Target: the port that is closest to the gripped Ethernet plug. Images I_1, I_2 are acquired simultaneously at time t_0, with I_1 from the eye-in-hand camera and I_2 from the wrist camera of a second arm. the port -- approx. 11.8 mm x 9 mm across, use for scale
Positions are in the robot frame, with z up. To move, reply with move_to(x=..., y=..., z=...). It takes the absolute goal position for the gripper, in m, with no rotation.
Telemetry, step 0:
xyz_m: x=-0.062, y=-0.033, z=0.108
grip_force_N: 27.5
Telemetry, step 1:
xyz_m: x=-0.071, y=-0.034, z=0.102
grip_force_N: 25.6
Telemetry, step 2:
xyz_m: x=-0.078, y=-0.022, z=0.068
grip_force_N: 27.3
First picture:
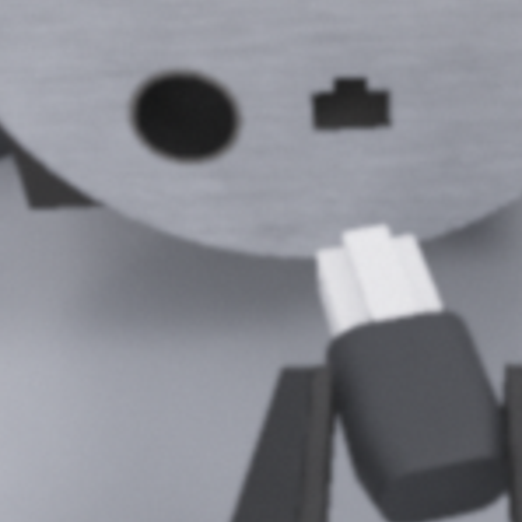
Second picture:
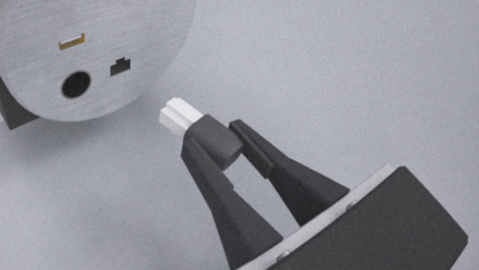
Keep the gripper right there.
move_to(x=-0.078, y=-0.022, z=0.068)

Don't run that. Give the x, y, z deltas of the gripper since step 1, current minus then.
x=-0.007, y=0.012, z=-0.034
